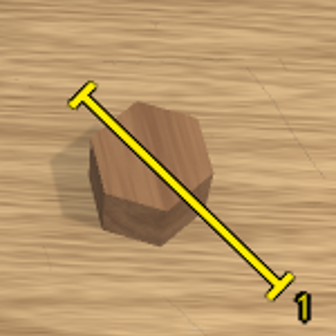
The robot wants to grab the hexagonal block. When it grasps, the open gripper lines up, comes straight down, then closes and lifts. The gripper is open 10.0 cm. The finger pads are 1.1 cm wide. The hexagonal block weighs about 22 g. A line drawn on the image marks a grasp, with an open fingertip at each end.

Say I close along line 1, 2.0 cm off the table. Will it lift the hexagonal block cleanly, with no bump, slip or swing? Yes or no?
Yes
